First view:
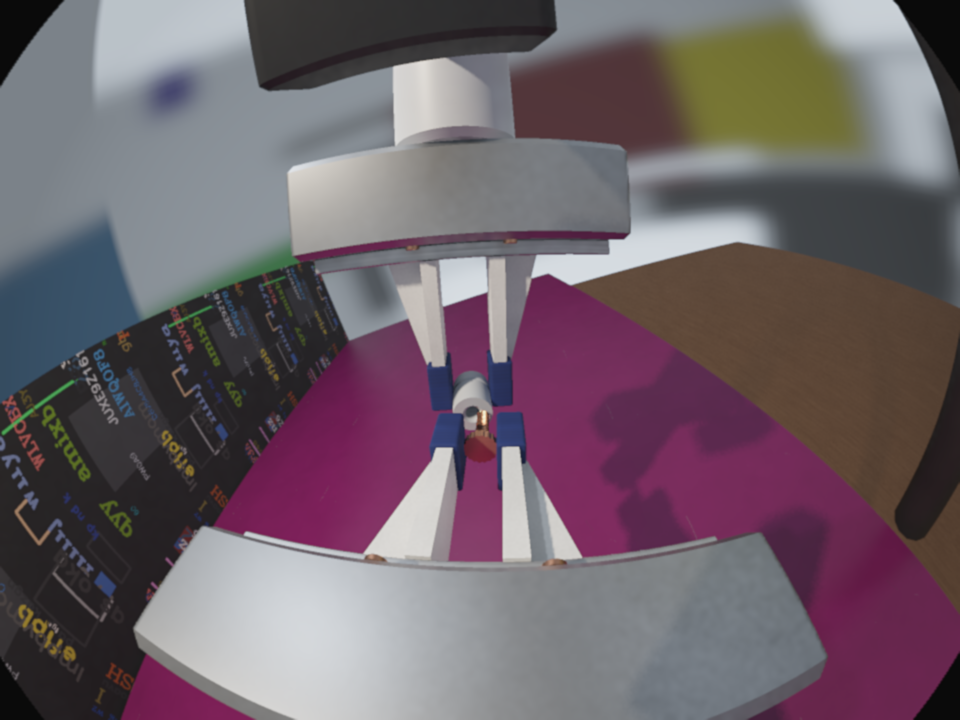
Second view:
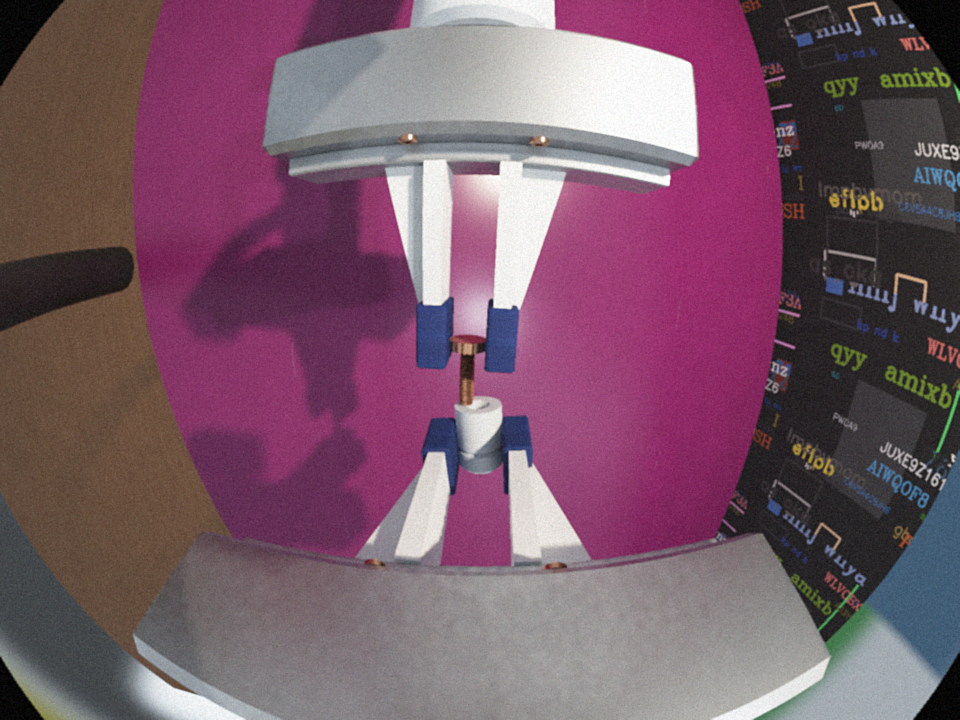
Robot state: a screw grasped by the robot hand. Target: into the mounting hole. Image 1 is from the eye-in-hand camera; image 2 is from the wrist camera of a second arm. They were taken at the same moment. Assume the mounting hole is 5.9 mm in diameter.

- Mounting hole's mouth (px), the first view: (472, 414)
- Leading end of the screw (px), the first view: (483, 415)
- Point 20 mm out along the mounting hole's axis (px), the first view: (474, 446)
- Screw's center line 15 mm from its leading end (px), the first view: (481, 437)
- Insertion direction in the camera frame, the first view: [-0.05, -0.46, 0.89]
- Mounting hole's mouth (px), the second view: (478, 404)
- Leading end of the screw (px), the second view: (466, 403)
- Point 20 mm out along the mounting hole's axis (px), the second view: (474, 346)
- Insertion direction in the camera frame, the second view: [0.05, 0.96, 0.28]
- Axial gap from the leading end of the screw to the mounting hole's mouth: 0.4 mm
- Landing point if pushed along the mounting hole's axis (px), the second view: (466, 404)
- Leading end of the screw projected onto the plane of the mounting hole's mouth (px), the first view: (483, 414)
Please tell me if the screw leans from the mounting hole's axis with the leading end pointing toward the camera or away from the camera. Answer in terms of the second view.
Away
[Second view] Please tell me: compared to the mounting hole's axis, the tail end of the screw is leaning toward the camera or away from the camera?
Toward
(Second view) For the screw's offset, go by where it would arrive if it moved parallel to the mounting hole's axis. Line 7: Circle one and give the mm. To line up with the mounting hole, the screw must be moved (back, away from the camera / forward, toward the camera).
Forward, toward the camera, 1.0 mm
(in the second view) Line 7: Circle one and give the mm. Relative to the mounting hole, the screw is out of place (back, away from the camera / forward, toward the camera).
Back, away from the camera, 1.0 mm
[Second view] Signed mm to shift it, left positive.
-4.0 mm
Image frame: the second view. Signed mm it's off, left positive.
4.0 mm
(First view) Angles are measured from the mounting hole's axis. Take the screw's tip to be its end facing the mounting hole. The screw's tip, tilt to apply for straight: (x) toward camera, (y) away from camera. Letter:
x
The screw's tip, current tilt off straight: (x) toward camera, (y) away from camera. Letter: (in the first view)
y
